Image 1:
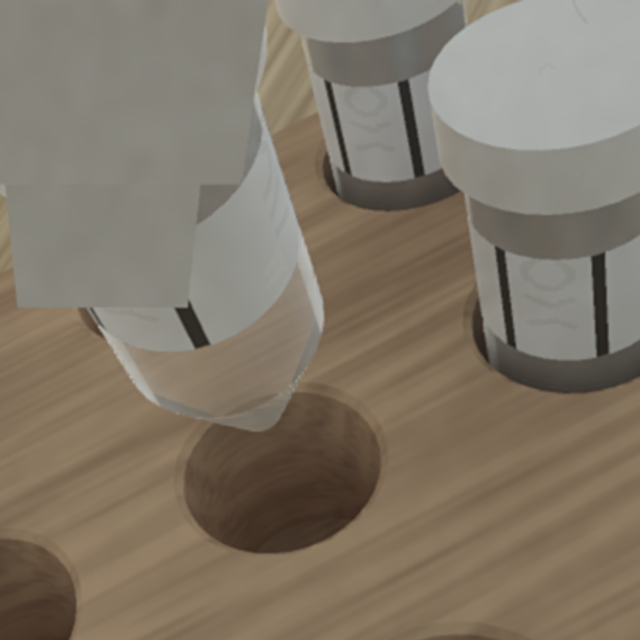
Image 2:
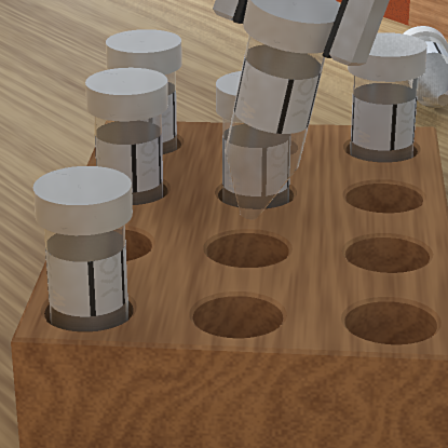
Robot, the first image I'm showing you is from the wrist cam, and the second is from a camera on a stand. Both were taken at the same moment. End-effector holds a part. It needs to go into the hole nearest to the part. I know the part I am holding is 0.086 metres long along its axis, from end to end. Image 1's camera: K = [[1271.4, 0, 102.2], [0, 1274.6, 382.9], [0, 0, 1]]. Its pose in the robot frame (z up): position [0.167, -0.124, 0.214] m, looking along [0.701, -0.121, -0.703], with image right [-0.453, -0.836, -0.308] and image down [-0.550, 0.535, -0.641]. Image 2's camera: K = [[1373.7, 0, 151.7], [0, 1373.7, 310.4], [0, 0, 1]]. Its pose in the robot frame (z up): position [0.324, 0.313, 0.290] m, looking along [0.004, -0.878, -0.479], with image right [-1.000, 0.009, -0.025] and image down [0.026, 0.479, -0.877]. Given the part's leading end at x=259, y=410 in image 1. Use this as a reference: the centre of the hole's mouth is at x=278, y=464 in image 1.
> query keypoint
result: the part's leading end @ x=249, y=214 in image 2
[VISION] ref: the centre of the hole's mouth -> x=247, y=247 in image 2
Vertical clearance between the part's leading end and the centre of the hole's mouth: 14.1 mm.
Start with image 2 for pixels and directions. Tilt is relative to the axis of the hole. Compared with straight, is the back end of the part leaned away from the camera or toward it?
Toward the camera

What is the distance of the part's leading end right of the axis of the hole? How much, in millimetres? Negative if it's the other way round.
0.4

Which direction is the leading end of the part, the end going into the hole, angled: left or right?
left

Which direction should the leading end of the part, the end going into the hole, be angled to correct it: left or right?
right
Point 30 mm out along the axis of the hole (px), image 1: x=233, y=338
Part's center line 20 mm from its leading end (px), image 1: x=228, y=344
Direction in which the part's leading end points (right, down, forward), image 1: [0.31, 0.47, 0.82]
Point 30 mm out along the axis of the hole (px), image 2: x=248, y=176
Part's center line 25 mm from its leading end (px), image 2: x=262, y=157
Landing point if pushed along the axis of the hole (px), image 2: x=248, y=248
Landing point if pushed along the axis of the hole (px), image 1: x=278, y=466
